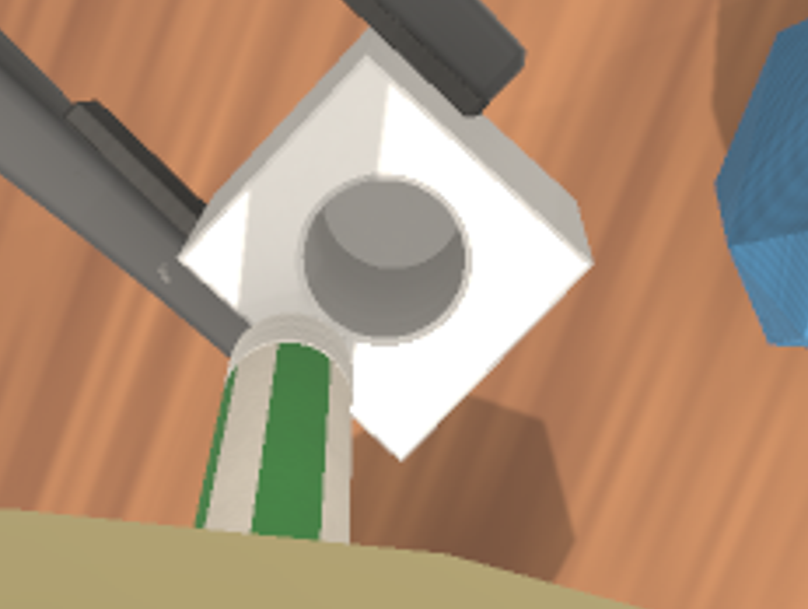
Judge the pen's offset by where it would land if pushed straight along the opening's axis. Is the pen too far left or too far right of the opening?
left
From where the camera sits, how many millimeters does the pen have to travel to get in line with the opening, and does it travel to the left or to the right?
7.5 mm, to the right
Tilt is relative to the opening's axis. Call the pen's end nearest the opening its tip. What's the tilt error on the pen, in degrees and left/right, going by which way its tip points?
2° left
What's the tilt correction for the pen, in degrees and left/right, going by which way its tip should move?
2° right
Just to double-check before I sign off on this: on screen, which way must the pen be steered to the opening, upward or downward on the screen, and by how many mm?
Upward, 9.0 mm
